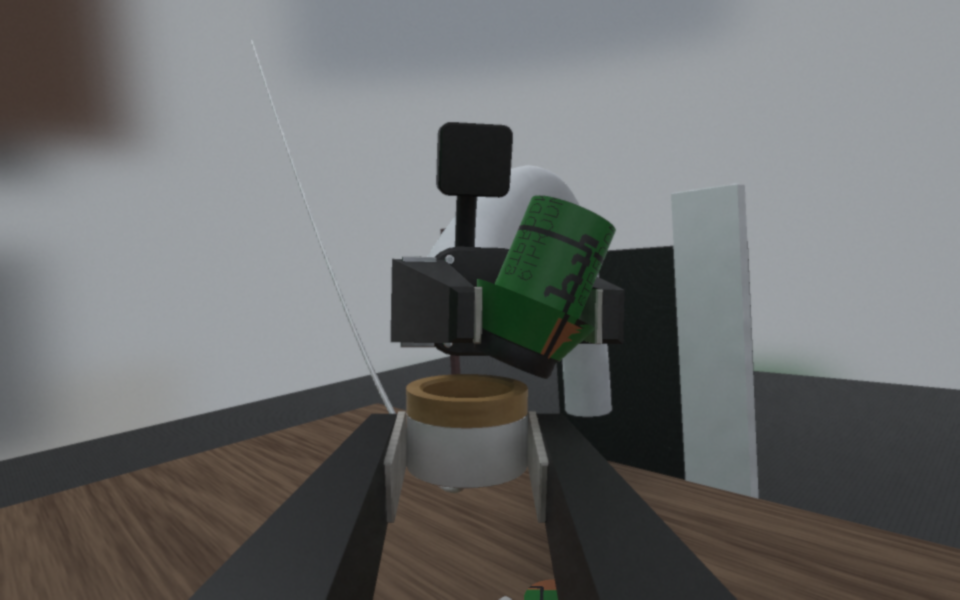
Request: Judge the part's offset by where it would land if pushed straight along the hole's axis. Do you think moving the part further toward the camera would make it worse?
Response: No

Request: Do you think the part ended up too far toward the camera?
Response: No

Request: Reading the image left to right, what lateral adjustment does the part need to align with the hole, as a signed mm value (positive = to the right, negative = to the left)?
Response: -13.5 mm

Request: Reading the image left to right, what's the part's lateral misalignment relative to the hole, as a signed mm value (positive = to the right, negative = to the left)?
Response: +13.5 mm

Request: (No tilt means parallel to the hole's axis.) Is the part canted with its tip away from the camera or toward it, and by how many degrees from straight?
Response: Tip toward the camera, 5°

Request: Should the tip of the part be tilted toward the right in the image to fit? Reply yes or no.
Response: yes

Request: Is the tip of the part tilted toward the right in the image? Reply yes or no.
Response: no

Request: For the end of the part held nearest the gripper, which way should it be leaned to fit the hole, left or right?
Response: left
